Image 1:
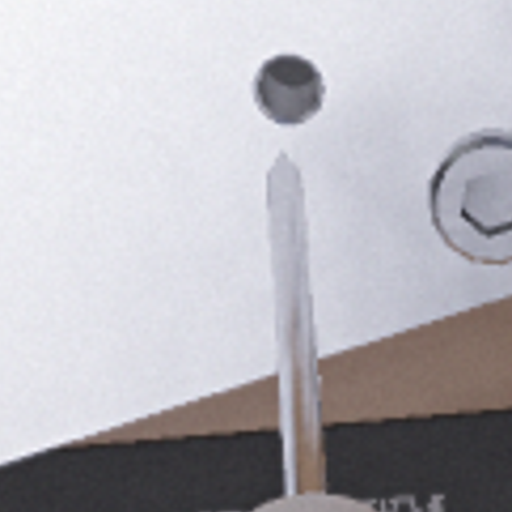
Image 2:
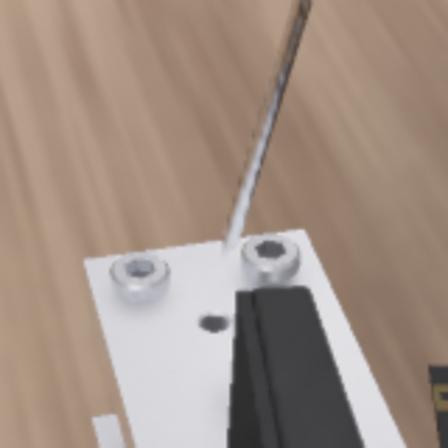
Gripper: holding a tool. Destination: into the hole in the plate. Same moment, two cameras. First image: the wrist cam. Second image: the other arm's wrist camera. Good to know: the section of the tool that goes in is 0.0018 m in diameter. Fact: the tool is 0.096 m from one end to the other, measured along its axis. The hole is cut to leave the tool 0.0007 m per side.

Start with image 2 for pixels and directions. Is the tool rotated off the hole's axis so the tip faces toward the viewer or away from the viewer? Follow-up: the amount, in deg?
Toward, 3°
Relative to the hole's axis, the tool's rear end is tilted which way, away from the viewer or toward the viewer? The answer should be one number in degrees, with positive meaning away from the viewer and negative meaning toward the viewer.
3
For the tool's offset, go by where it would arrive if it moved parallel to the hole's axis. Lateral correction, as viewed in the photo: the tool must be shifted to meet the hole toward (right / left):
Left
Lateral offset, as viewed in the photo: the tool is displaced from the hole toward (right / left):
Right
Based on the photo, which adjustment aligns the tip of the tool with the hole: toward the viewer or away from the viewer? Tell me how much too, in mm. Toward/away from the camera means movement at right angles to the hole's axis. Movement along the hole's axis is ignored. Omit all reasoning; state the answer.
Away, 0.1 mm
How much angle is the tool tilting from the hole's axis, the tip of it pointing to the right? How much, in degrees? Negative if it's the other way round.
-13
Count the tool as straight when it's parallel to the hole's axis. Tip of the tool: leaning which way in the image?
Left
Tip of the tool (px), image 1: (282, 152)
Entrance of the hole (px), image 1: (288, 89)
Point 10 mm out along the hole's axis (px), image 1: (280, 141)
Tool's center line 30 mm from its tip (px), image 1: (306, 483)
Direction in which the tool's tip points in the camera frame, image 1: [-0.07, -0.65, 0.75]
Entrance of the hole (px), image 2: (214, 321)
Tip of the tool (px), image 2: (223, 260)
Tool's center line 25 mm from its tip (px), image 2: (286, 53)
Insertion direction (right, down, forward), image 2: [0.02, 0.77, 0.64]
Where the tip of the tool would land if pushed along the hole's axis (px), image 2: (222, 322)
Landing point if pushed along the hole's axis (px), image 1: (288, 107)
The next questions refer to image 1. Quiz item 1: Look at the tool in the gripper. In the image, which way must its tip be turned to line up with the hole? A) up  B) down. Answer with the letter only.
B
